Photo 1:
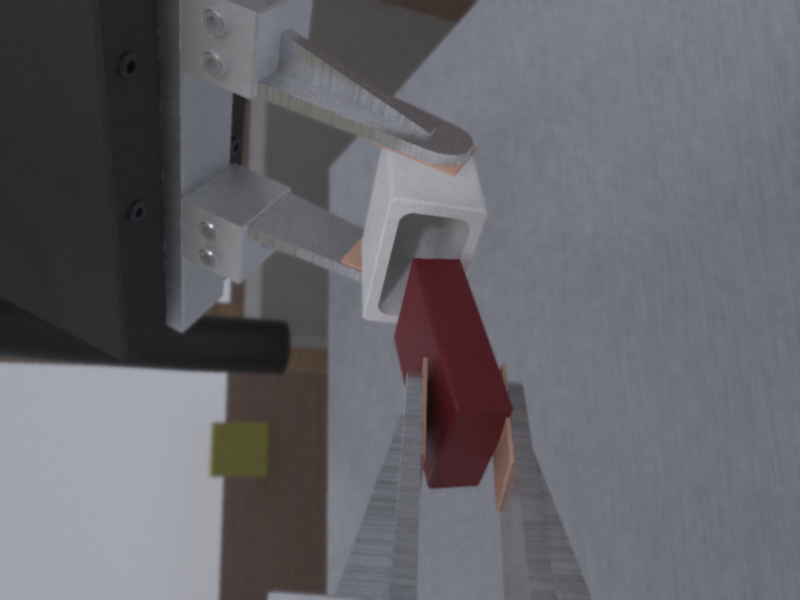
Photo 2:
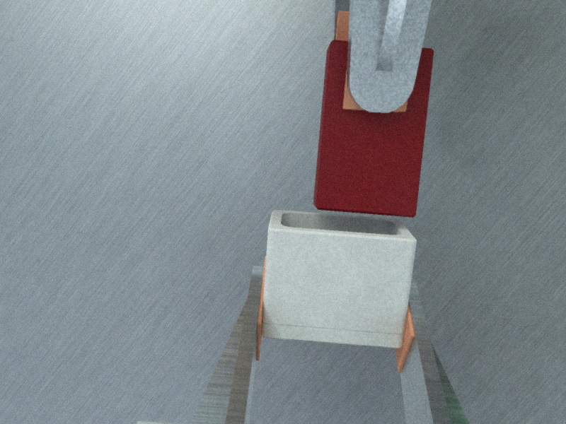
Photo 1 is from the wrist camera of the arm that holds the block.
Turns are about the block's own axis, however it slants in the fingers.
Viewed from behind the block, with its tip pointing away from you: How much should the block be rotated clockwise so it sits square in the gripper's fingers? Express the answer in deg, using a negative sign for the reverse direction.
-7

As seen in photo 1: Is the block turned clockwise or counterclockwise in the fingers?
clockwise

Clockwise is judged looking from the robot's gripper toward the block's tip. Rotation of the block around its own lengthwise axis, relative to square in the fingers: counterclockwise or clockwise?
clockwise

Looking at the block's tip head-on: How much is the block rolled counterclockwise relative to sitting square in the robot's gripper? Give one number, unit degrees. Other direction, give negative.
7
